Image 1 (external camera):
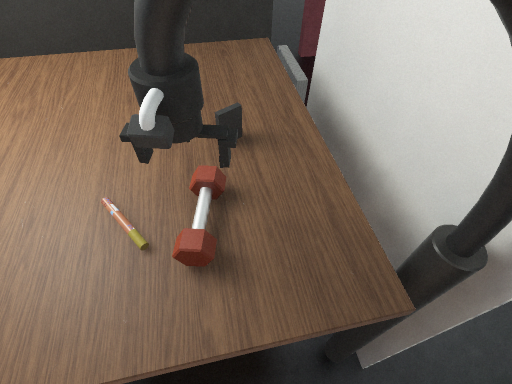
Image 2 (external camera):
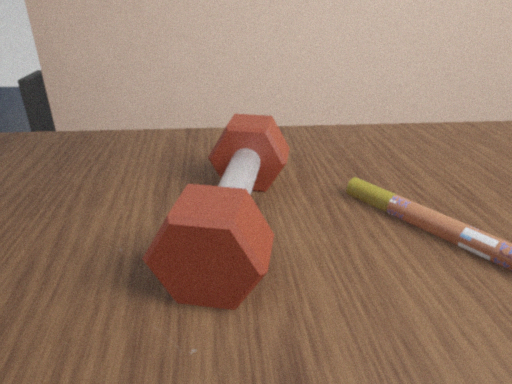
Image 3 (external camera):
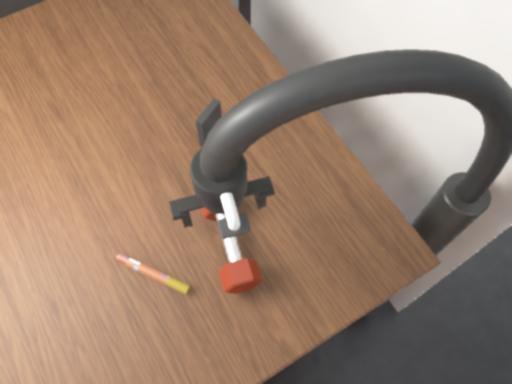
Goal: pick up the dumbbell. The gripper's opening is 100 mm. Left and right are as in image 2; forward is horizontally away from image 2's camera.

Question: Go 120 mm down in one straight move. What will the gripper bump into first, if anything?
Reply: Nothing
